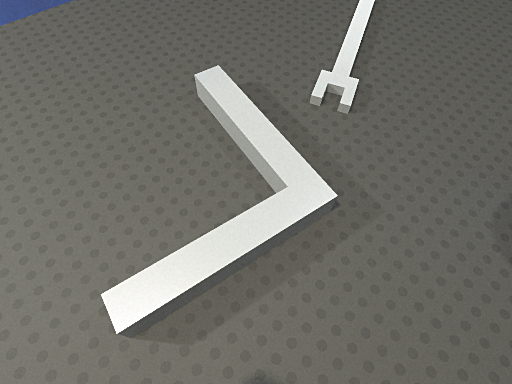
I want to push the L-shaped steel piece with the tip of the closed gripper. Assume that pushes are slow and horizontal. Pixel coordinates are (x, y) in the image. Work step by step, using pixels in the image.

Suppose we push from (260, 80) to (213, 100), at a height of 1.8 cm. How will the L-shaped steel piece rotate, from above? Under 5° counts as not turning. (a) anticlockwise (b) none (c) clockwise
Center of mass: (240, 184)
Looking along the push, its line passes 8.5 cm right of the center of mass.
Pushing on the right turns it counterclockwise.
Answer: a
